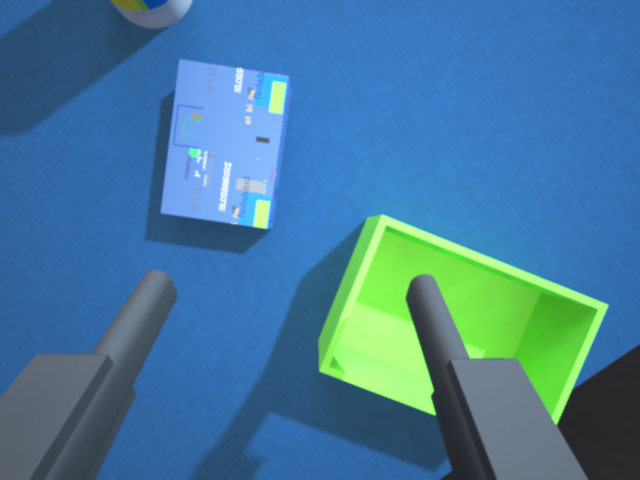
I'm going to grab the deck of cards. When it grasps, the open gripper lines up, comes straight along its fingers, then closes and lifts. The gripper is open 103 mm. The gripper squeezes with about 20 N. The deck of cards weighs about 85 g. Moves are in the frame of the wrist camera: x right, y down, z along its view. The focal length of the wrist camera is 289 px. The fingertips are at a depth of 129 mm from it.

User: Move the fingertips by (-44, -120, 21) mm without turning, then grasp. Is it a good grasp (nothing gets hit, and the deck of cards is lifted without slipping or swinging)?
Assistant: No

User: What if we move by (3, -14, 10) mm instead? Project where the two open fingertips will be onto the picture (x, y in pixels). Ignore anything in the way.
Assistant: (192, 252) and (406, 256)

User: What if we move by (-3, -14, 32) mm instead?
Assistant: (199, 249) and (384, 252)

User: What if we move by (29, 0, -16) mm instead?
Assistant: (229, 290) and (491, 294)
